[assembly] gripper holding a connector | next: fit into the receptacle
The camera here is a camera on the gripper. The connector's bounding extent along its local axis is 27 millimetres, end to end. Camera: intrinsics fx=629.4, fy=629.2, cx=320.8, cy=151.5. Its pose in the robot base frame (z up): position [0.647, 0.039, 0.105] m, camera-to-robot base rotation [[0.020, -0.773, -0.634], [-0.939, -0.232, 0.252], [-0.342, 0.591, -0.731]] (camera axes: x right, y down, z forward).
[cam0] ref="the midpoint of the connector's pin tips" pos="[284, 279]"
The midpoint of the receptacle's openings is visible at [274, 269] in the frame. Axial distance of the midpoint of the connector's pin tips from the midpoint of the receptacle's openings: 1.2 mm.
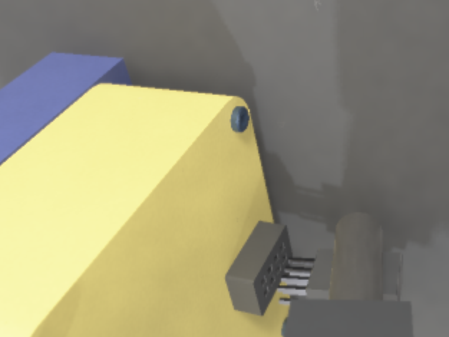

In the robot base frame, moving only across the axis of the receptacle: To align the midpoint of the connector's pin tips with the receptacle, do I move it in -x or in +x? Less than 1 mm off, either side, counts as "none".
+x

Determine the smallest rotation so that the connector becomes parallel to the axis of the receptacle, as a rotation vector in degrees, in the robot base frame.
[-10, -1, 1]

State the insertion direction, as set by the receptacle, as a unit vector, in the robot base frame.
[-0.14, 0.99, 0.00]

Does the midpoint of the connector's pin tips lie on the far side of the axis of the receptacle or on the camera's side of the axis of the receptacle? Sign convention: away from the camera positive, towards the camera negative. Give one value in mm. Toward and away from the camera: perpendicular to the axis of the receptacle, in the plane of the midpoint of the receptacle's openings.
4

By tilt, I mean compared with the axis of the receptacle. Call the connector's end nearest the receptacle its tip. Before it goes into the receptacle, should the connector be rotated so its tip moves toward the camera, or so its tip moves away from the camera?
It should be rotated so its tip moves away from the camera.

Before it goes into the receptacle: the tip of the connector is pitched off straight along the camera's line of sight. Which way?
Toward the lens

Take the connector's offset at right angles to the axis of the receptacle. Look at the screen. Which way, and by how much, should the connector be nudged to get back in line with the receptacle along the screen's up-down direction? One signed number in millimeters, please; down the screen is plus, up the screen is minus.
-2 mm

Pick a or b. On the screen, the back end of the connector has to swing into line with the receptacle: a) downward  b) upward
a

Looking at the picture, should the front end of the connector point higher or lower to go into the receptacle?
higher

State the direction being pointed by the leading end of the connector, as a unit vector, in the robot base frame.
[-0.13, 0.98, 0.18]

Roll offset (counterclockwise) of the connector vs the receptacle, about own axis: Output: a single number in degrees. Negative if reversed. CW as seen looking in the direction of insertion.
-10.1
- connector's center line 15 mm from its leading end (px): [348, 283]
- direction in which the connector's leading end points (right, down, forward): [-0.98, -0.02, 0.19]
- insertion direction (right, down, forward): [-0.93, -0.12, 0.34]
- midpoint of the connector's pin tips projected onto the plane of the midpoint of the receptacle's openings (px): [279, 278]
